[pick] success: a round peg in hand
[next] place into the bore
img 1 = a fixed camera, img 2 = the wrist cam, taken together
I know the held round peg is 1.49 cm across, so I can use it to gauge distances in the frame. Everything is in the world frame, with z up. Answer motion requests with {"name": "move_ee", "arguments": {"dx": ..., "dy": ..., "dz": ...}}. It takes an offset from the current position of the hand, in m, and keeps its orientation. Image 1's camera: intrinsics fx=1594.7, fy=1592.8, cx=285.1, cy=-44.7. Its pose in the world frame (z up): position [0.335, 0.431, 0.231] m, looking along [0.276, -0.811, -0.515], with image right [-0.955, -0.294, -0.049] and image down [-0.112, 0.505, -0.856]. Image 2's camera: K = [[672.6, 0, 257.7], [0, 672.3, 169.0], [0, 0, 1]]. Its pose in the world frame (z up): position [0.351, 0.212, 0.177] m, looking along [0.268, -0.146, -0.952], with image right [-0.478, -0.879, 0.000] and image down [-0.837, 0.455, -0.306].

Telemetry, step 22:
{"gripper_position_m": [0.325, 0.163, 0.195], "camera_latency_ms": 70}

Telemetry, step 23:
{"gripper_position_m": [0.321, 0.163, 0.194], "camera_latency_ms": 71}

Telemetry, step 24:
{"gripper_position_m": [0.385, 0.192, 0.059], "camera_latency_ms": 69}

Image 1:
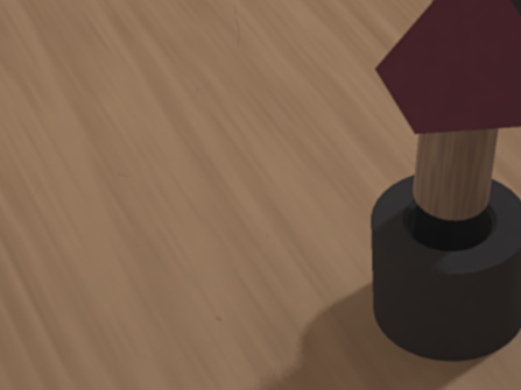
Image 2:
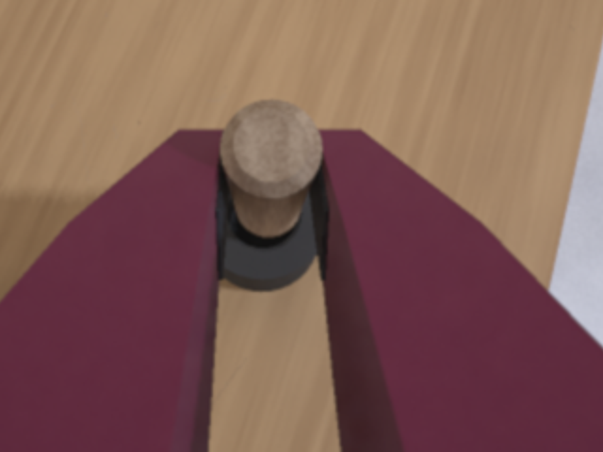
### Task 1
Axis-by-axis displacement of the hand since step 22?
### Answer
[0.060, 0.029, -0.136]

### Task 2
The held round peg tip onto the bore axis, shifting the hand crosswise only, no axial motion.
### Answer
{"name": "move_ee", "arguments": {"dx": 0.000, "dy": 0.002, "dz": 0.000}}
